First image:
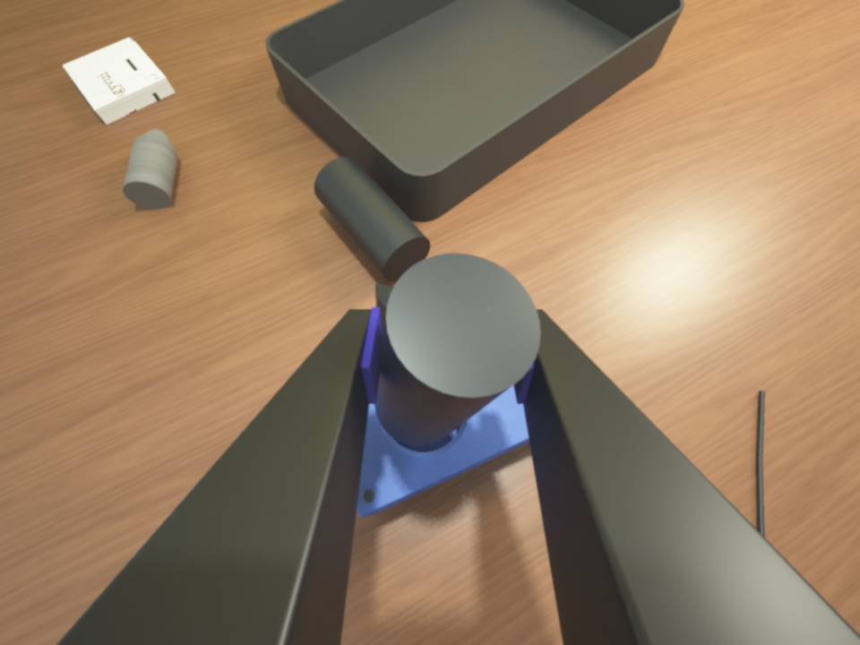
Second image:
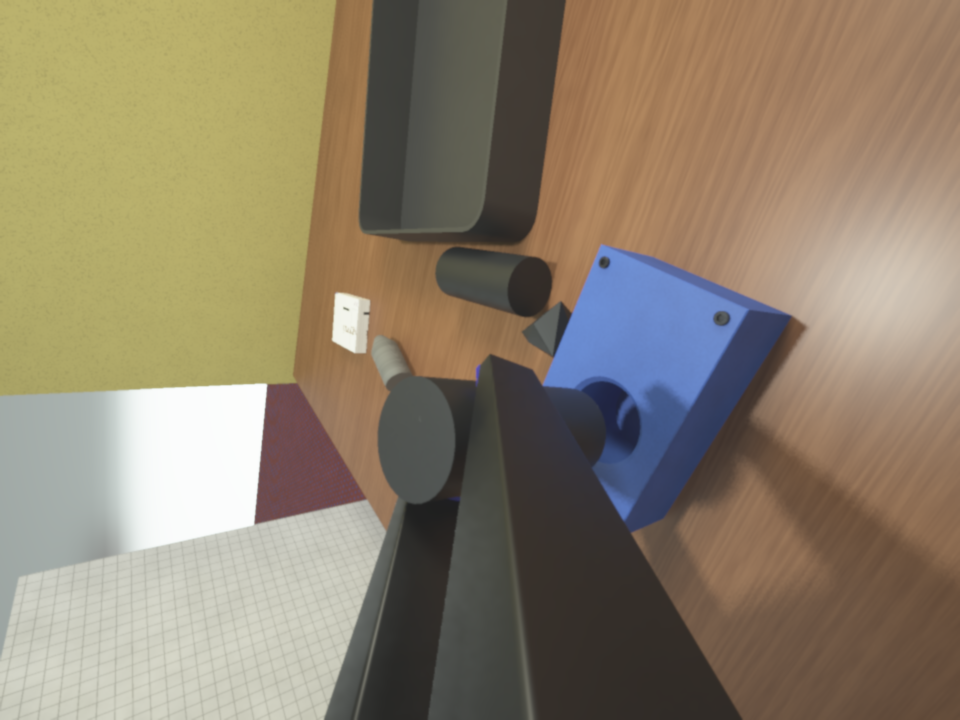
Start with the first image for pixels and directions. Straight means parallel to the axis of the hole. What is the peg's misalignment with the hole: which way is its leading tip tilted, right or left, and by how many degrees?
Left, 10 degrees
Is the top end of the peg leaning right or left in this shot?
Right.
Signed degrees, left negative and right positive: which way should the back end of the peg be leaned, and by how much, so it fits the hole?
-10°
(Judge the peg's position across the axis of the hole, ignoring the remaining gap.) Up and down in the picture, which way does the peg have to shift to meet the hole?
Up
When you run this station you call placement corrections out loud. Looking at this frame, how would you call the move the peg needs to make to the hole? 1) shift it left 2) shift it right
2
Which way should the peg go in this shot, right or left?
It should go right.
